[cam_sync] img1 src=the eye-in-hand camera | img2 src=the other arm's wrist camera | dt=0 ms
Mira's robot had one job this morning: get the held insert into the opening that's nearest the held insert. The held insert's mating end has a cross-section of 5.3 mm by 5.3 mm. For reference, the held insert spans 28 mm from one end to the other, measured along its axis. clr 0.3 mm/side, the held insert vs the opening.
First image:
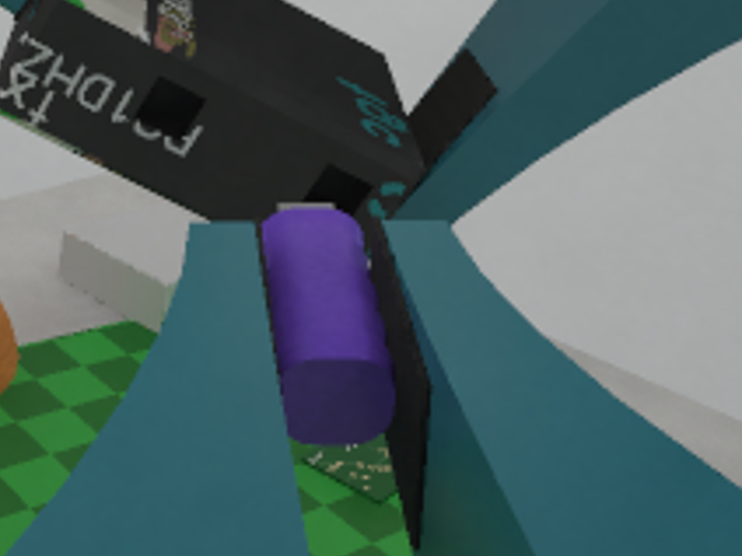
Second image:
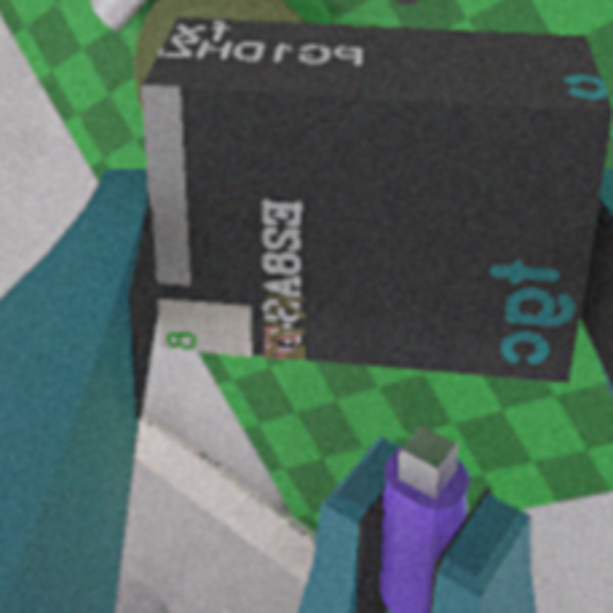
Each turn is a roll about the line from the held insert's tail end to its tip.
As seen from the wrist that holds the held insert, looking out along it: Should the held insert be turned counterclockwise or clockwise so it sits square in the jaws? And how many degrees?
0°
